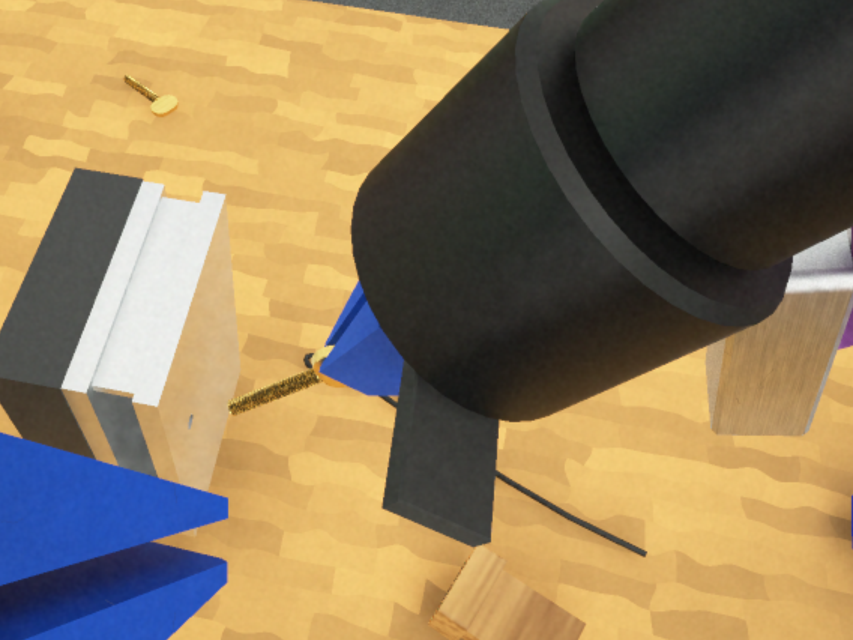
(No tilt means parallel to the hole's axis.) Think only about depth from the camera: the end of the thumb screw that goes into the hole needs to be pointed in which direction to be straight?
Toward the camera
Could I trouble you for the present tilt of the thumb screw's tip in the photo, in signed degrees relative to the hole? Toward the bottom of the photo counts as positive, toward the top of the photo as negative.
+28.3°
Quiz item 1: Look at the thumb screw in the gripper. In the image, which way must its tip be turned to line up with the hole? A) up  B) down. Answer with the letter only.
A
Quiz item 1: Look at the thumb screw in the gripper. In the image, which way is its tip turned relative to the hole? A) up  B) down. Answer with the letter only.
B
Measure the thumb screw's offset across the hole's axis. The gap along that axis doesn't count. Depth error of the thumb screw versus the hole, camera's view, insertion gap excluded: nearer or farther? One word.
nearer
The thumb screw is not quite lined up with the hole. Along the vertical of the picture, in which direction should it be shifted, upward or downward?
Downward
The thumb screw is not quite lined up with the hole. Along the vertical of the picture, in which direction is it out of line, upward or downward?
Upward
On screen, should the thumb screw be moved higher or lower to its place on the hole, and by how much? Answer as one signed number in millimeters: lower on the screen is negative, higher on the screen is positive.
-6.5 mm
